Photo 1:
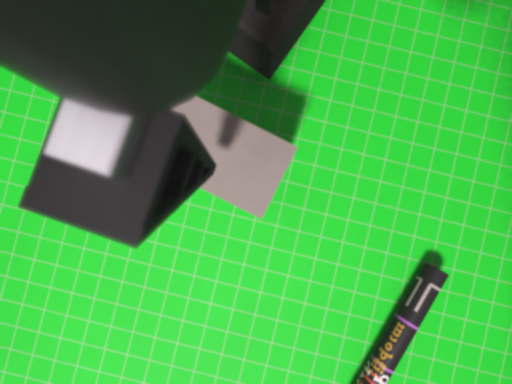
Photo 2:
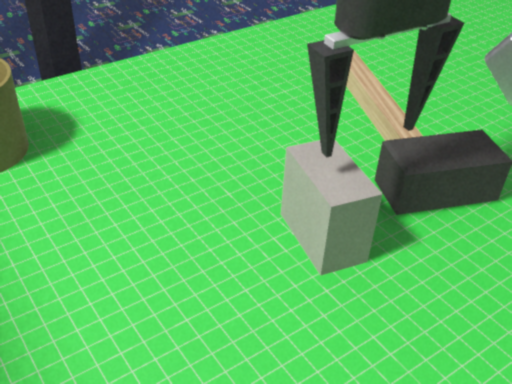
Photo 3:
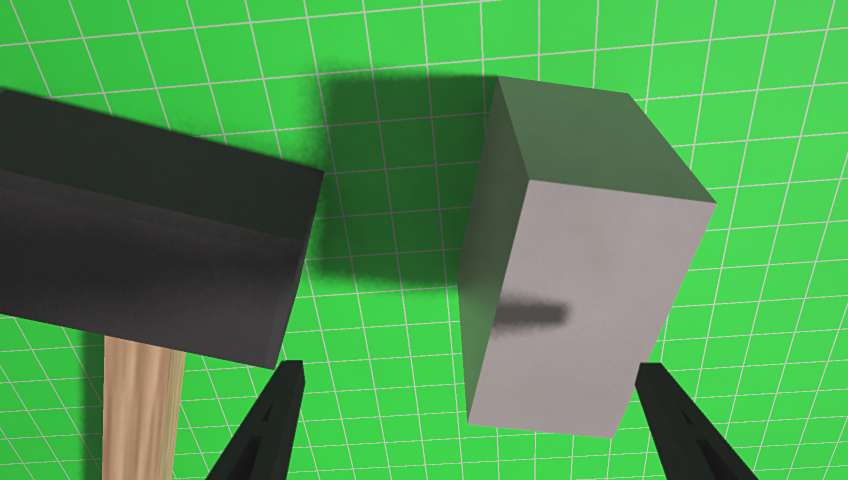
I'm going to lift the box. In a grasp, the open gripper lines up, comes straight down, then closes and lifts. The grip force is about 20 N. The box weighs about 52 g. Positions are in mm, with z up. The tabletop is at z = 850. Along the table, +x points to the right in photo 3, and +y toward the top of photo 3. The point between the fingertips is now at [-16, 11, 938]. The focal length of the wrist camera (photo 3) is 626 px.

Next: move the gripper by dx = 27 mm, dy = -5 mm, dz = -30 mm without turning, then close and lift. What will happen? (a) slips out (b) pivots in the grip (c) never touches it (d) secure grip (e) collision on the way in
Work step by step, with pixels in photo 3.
Open fingertips: [431, 302] and [707, 303]
Their height above the table: 59 mm
Way in: clear.
The fingers overlap it by 10 mm from their tips.
Width at the pads: 41 mm
Once gripped, the pads press on it about 5° from head-on.
Weight: about 52 g
Center of mass: [552, 248], 1 mm horizontally from the middle of where it's gripped
The pads can hold that.
Answer: d

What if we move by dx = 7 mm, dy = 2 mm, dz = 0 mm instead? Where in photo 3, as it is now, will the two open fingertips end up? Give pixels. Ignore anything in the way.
[335, 365] and [670, 367]

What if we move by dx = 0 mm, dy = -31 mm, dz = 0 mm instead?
[317, 467] and [613, 469]

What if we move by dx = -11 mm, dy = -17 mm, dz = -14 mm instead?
[275, 381] and [561, 383]

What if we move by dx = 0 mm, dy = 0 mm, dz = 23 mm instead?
[282, 464] and [674, 467]

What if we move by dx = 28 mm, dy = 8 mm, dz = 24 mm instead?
[437, 434] and [846, 437]

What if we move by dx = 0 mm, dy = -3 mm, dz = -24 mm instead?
[321, 312] and [607, 314]
